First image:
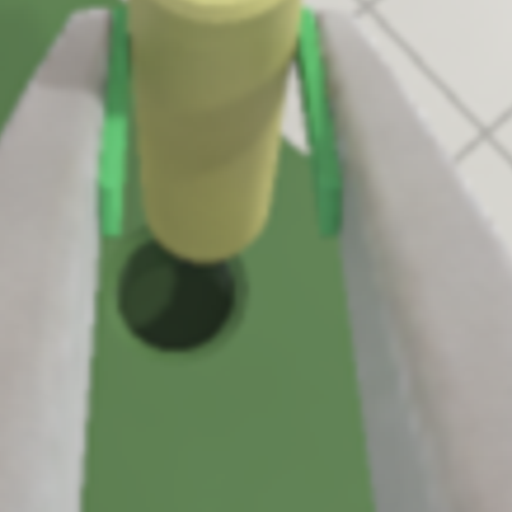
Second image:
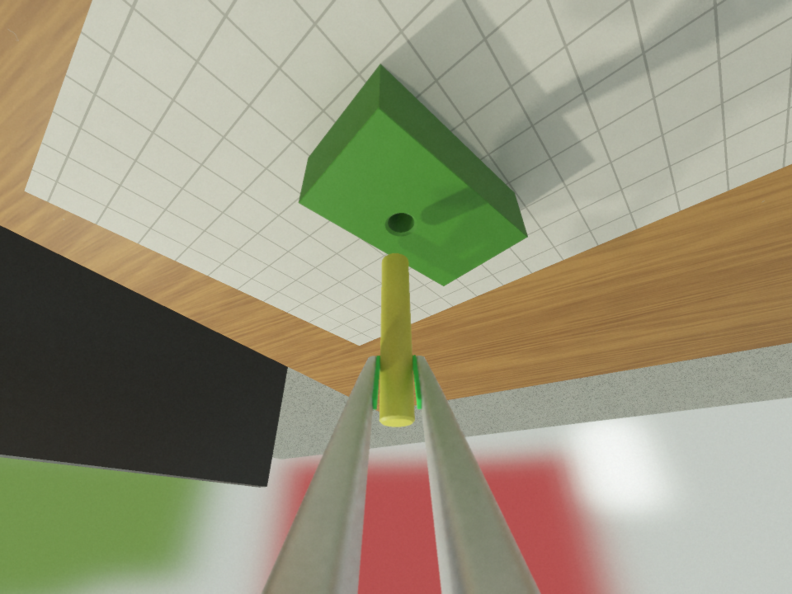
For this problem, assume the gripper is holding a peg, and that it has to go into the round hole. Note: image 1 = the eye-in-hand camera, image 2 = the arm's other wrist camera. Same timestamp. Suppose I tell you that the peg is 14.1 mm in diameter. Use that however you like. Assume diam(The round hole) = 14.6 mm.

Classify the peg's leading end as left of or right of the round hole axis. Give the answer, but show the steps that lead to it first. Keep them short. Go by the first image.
Leading end at (205, 200), round hole at (175, 290)
Gap along the axis ≈ 20.3 mm
Pushed straight in, it lands at (204, 240)
Its miss has a component of 28.8 px right
Scale that way ≈ 8.2 px/mm
Offset = 28.8 / 8.2 = 3.5 mm
=> Right

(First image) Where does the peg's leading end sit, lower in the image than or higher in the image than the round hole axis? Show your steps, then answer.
Leading end at (205, 200), round hole at (175, 290)
Gap along the axis ≈ 20.3 mm
Pushed straight in, it lands at (204, 240)
Its miss has a component of 49.2 px up in the image
Scale that way ≈ 8.16 px/mm
Offset = 49.2 / 8.16 = 6.0 mm
=> Higher
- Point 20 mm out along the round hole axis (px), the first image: (174, 254)
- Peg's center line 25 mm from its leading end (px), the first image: (208, 140)
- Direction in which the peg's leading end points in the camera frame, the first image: [0.00, 0.39, 0.92]
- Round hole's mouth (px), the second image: (401, 225)
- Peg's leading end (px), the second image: (395, 260)
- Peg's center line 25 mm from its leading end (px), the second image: (395, 300)
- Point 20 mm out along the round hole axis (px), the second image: (401, 252)
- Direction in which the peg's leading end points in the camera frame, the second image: [-0.01, -0.83, 0.56]
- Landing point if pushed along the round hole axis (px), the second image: (394, 232)

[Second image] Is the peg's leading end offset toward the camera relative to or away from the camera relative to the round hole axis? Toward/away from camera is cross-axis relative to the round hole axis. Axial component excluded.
Away

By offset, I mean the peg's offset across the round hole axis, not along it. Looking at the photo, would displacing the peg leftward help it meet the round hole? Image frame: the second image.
No

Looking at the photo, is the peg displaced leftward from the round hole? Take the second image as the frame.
Yes
